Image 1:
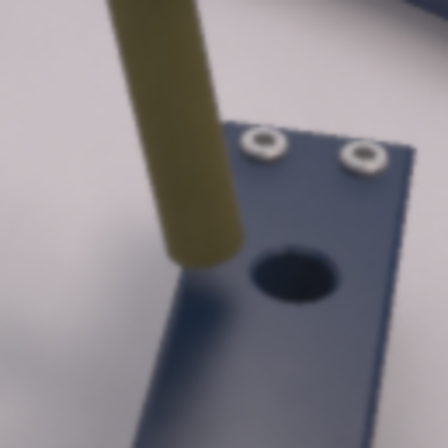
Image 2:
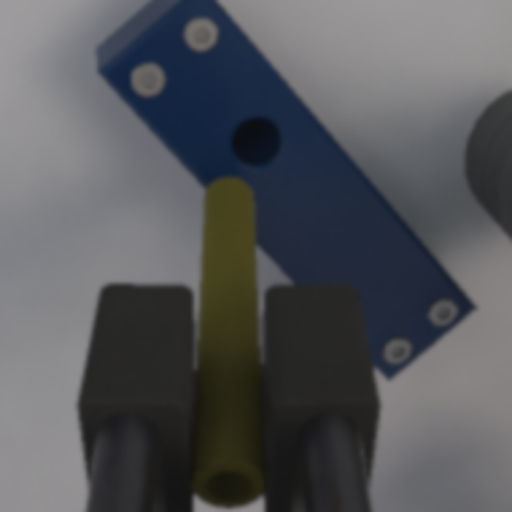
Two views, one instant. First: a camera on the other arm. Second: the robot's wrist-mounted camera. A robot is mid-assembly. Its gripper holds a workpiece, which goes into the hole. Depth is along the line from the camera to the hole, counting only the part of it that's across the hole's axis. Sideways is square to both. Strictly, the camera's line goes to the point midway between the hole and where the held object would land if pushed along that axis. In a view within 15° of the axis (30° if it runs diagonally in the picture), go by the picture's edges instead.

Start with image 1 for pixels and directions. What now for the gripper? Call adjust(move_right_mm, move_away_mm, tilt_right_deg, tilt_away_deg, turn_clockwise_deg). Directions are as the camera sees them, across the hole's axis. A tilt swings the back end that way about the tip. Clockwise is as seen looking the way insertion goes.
adjust(8.5, 1.6, 13, 1, 0)
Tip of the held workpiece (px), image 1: [205, 243]
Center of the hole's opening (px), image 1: [295, 274]
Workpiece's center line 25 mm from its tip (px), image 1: [154, 13]
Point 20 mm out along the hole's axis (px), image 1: [316, 96]
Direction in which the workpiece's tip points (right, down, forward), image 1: [0.21, 0.72, 0.66]
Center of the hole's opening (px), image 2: [257, 143]
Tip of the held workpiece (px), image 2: [228, 198]
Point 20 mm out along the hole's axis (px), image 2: [284, 187]
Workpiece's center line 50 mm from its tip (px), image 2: [228, 443]
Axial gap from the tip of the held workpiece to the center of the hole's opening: 4.0 mm
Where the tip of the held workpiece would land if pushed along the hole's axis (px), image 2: [225, 189]
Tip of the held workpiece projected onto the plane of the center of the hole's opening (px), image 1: [202, 276]

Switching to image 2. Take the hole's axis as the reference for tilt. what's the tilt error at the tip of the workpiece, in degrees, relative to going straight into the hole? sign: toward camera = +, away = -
+5°

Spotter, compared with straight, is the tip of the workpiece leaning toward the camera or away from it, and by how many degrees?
Toward the camera, 5°
